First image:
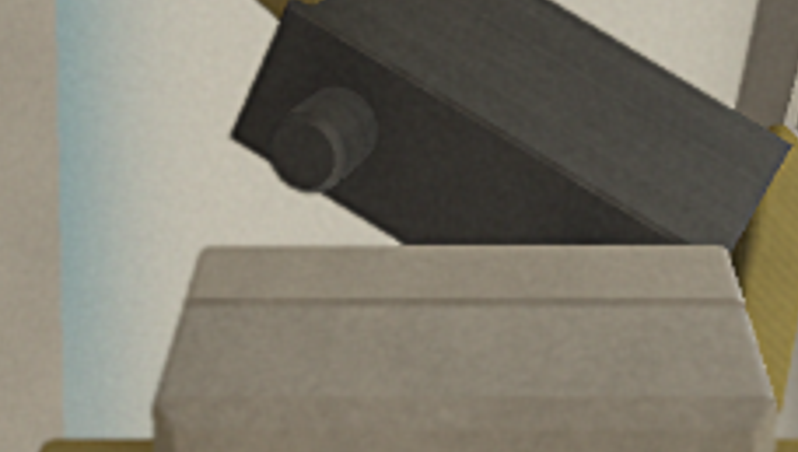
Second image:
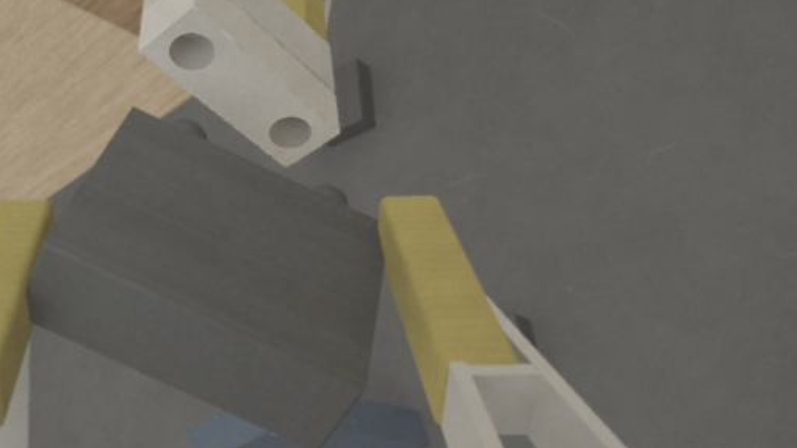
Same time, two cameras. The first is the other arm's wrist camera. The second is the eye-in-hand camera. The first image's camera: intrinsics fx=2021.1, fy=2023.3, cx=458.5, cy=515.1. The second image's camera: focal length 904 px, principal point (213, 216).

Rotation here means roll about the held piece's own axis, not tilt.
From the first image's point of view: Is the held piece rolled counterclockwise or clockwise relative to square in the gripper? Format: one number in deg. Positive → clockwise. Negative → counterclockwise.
-21
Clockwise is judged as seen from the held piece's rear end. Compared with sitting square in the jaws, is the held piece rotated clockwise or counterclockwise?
clockwise
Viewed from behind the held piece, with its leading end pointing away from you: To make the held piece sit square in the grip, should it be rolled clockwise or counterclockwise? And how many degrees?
21° counterclockwise
